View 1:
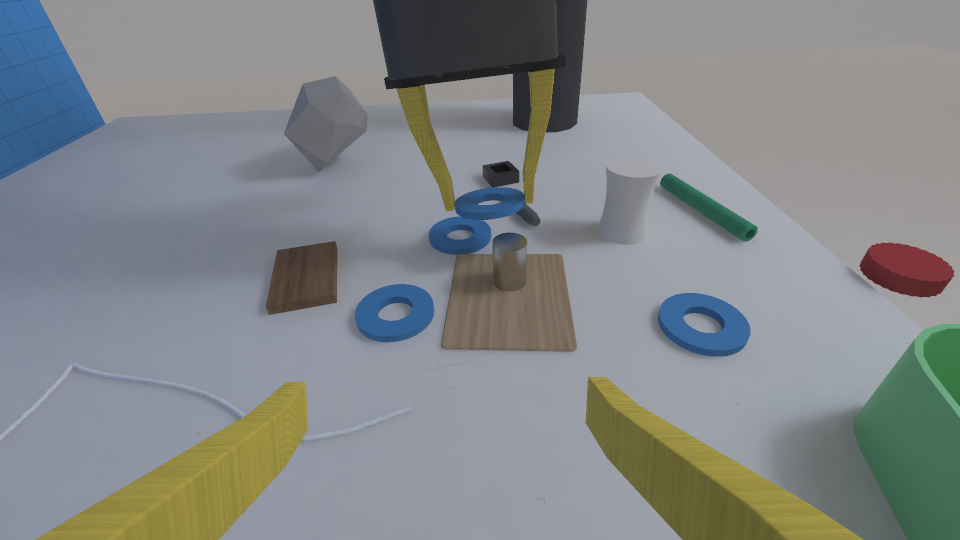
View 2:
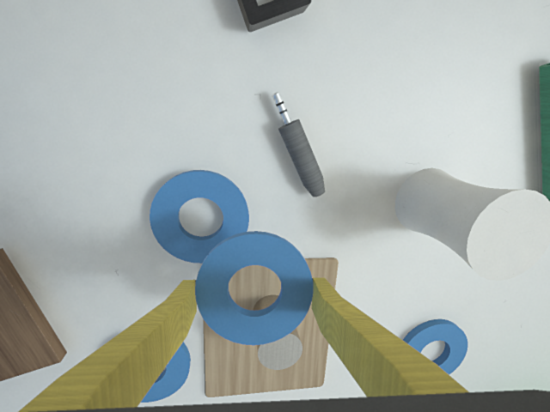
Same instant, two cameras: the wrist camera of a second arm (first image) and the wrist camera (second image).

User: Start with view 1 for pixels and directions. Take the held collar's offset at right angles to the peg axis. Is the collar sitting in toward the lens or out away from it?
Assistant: out
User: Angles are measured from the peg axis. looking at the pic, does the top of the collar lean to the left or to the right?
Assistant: left
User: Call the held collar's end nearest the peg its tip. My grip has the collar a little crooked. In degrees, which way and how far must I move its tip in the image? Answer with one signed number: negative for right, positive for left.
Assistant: 5°
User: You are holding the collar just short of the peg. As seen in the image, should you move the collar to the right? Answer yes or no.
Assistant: Yes
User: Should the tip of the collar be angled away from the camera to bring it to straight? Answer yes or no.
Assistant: yes
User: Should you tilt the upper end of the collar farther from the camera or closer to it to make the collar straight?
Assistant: closer
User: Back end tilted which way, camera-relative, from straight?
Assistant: Away from the camera.
